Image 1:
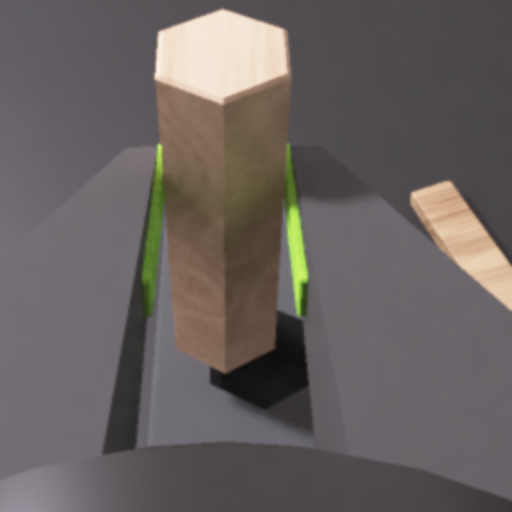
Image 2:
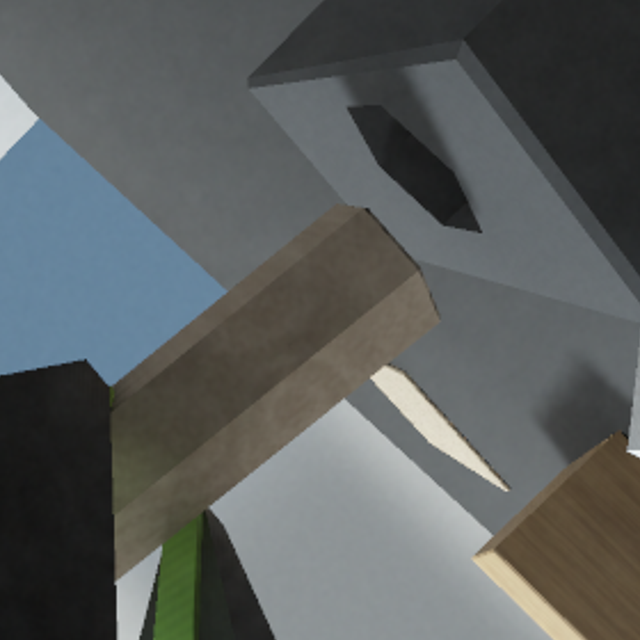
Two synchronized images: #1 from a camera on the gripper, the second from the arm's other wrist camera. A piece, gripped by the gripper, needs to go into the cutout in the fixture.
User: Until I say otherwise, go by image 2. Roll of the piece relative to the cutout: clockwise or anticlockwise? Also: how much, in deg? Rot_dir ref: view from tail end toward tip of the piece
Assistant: 1° anticlockwise
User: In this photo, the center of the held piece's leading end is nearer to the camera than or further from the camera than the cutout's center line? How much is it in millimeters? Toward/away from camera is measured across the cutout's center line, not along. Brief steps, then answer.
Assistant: Image 2: tip at (391, 259), cutout at (413, 169)
Image 1: tip at (224, 327), cutout at (264, 354)
Let g be the gap along the axis, d the offset away from image 2's camera, and s the offset downward in image 2
s ≈ 5.9 mm
In image 2 it looks 9.1 mm out along the axis: 0.97 g + 0.26 d - 0.01 s = 9.1
In image 1 it looks 5.7 mm out along the axis: 0.56 g + 0.81 d - 0.18 s = 5.7
Solving: g = 8.8 mm, d = 2.2 mm
=> 2.2 mm further
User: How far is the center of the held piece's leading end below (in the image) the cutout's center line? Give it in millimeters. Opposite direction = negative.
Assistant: +5.9
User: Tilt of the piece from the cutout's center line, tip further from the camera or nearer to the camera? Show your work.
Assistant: If it were straight, the piece would be seen about 79° from end-on
It's seen about 77° from end-on
Its tail end leans 79 - 77 = 2° nearer to the camera, so its tip points further from the camera
=> Further
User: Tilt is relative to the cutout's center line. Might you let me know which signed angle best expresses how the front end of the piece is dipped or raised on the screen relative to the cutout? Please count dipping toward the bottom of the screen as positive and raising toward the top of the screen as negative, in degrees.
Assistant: +6°
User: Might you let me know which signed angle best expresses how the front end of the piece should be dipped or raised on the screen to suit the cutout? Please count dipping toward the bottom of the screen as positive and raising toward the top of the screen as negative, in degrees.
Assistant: -6°
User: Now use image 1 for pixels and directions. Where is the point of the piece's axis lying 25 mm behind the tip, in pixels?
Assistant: (224, 234)
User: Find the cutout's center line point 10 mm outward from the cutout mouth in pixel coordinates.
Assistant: (259, 322)
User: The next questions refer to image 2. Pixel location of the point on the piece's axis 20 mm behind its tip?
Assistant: (264, 361)
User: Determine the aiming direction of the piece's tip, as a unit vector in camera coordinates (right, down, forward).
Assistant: [0.78, -0.63, -0.04]
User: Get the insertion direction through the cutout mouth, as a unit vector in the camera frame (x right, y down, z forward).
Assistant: [0.71, -0.70, -0.08]
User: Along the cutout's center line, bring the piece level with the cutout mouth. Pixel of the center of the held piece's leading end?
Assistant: (443, 207)
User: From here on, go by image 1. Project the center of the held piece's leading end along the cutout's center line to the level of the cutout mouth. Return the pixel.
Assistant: (230, 355)
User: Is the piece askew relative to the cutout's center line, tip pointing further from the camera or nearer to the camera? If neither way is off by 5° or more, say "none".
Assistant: none
